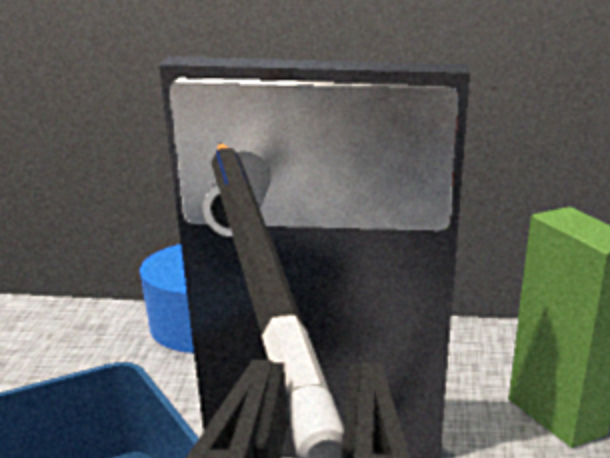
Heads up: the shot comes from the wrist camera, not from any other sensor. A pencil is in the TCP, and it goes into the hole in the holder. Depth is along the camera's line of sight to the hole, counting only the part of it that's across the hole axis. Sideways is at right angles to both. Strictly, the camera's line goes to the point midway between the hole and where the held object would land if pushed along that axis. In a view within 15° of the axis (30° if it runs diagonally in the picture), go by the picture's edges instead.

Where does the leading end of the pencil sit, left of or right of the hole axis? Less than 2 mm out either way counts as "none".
left
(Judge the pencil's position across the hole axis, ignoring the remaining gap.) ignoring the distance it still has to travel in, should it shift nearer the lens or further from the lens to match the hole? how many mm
further from the lens, 16.2 mm
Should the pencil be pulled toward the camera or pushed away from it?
pushed
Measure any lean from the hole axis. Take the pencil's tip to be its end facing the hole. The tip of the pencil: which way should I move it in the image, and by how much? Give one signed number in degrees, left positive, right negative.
-15°
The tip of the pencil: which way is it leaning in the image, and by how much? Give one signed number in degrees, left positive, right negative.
15°
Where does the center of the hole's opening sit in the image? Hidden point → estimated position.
(230, 210)
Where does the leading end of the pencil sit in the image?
(220, 144)
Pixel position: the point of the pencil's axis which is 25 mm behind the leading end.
(233, 181)
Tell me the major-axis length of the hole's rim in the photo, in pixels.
41
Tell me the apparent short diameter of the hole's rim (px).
36
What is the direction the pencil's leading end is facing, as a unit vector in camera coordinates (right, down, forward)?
[-0.26, -0.59, 0.76]
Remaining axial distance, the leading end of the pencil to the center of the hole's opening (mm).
4.6 mm
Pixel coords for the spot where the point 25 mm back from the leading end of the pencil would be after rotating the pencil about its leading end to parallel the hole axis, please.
(201, 176)
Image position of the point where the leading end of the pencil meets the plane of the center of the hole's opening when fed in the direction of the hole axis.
(223, 138)
